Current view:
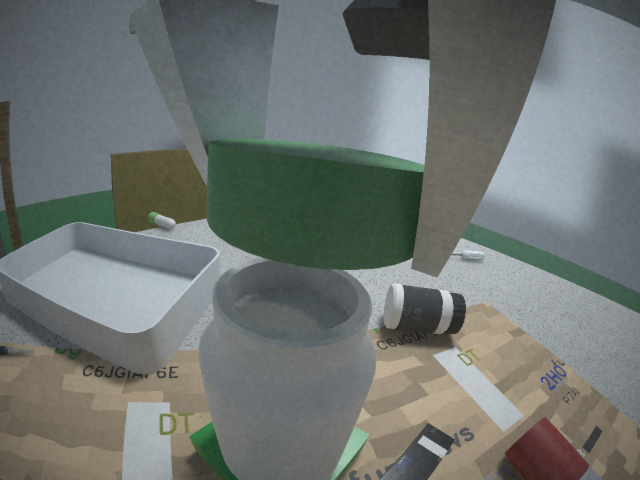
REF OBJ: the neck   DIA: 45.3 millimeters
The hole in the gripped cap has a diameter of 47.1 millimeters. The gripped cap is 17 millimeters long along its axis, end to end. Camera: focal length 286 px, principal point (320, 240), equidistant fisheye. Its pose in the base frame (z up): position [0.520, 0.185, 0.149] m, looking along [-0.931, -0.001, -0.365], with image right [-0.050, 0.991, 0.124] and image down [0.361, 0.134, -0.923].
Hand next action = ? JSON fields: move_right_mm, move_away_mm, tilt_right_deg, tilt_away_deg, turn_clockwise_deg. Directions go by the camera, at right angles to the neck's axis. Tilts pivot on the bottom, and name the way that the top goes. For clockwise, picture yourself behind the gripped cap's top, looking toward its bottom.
{"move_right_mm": -3.9, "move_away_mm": 2.7, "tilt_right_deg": 0, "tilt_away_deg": 0, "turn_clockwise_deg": 0}

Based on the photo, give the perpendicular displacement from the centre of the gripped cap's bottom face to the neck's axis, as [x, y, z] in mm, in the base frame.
[-2.5, -4.0, 0.0]

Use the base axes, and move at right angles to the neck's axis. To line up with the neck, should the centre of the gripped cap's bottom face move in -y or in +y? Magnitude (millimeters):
4.0 mm -y

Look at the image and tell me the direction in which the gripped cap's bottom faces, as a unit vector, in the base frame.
[0.00, 0.00, -1.00]

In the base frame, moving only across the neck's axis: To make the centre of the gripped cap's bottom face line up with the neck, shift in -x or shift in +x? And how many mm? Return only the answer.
2.5 mm -x

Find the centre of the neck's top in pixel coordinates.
(293, 289)

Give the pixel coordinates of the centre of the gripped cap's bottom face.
(316, 219)

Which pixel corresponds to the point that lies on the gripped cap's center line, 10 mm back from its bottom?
(321, 179)

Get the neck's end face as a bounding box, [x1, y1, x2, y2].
[215, 256, 369, 341]

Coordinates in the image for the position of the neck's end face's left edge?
(219, 279)

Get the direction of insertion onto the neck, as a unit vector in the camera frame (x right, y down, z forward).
[-0.12, 0.92, 0.36]

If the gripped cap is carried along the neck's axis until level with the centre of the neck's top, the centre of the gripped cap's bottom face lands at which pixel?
(306, 296)

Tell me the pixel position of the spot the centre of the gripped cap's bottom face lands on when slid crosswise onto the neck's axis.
(301, 214)

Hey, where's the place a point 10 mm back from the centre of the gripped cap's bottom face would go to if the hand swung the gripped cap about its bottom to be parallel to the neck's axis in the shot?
(321, 179)
